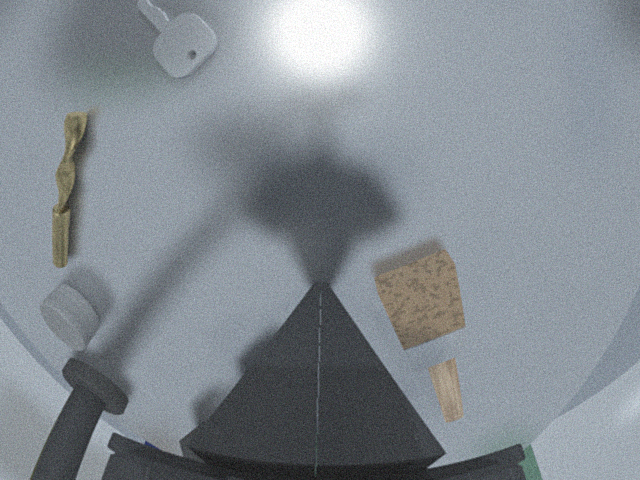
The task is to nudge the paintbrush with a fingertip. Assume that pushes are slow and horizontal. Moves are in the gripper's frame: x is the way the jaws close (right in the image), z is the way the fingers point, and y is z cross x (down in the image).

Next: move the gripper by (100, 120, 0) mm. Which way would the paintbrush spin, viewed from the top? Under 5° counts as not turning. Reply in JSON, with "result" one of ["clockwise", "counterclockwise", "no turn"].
{"result": "no turn"}
